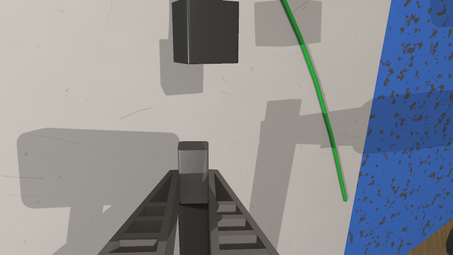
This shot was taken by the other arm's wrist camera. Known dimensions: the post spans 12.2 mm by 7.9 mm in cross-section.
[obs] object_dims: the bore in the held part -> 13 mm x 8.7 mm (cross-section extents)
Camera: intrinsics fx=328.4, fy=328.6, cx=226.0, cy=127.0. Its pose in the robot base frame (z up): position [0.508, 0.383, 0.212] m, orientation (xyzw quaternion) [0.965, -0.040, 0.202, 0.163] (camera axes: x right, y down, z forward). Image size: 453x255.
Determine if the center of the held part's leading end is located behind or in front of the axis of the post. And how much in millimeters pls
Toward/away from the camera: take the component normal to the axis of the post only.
9.8 mm behind
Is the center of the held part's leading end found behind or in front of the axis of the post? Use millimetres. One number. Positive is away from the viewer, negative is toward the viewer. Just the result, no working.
9.8
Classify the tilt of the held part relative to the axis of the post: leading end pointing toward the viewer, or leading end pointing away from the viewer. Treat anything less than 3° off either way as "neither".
Toward
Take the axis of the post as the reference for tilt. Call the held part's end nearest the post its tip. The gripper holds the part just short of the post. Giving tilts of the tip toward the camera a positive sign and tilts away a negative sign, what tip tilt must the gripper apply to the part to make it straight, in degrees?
-10°
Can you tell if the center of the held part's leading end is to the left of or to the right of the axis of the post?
Right
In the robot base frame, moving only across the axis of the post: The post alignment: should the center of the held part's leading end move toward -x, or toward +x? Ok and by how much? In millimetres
8.0 mm -x
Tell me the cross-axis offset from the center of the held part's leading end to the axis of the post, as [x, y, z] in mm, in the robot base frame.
[-8.0, -0.7, 7.6]
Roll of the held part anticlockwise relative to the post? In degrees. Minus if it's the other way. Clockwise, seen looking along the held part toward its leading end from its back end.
23
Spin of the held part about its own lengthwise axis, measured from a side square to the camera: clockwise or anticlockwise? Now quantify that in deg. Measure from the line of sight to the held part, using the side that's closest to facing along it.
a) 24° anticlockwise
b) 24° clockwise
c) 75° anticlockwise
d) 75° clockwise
a
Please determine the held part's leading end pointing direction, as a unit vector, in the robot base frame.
[-0.05, -1.00, 0.08]
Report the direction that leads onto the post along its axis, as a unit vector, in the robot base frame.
[0.00, -1.00, -0.09]
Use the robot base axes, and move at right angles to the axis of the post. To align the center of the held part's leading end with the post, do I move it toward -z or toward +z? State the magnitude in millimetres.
7.6 mm +z
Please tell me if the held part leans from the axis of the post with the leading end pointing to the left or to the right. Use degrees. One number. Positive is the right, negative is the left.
0
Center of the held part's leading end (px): [205, 62]
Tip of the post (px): [193, 145]
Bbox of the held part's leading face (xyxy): [172, 61, 239, 64]
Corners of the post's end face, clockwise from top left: [178, 141], [208, 141], [208, 150], [177, 150]
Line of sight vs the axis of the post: 63°
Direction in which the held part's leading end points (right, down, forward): [-0.01, 0.97, 0.24]
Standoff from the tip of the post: 31.2 mm
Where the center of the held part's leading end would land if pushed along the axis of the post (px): [205, 134]
